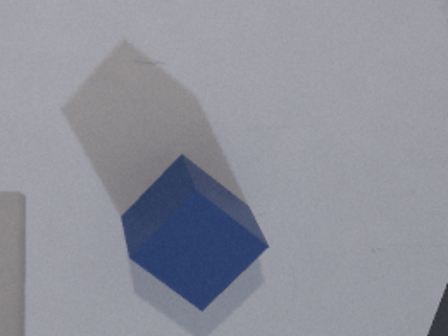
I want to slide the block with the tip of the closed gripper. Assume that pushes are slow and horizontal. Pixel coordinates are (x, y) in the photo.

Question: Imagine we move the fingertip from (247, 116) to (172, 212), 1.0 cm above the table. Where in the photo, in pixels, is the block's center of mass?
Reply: (191, 231)

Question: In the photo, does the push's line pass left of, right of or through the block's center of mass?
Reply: Left of it

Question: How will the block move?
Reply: It slides, and turns counterclockwise by about 40° (seen from above).
